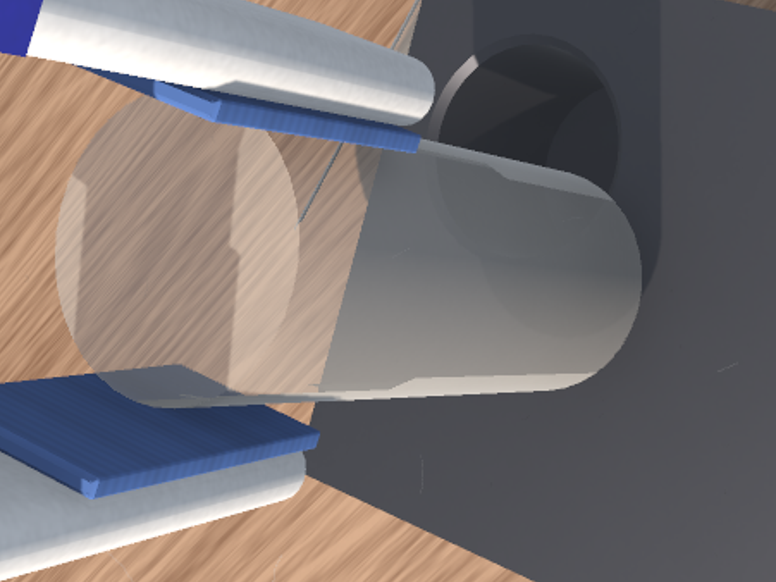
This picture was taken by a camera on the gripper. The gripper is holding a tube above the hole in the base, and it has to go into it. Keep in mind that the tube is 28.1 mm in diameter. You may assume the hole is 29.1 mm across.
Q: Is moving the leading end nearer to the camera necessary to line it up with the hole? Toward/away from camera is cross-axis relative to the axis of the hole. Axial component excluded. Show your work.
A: Leading end at (546, 280), hole at (519, 149)
Gap along the axis ≈ 5.4 mm
Pushed straight in, it lands at (567, 282)
Its miss has a component of 70.7 px nearer to the camera
Scale that way ≈ 6.4 px/mm
Offset = 70.7 / 6.4 = 11.0 mm
Answer: no
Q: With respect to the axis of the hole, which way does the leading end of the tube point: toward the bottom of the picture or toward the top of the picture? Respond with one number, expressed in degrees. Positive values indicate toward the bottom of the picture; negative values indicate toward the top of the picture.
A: 0
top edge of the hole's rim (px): (538, 43)
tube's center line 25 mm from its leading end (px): (438, 270)
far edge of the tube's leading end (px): (464, 263)
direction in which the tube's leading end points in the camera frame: [0.46, 0.05, 0.89]
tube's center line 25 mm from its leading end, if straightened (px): (431, 268)
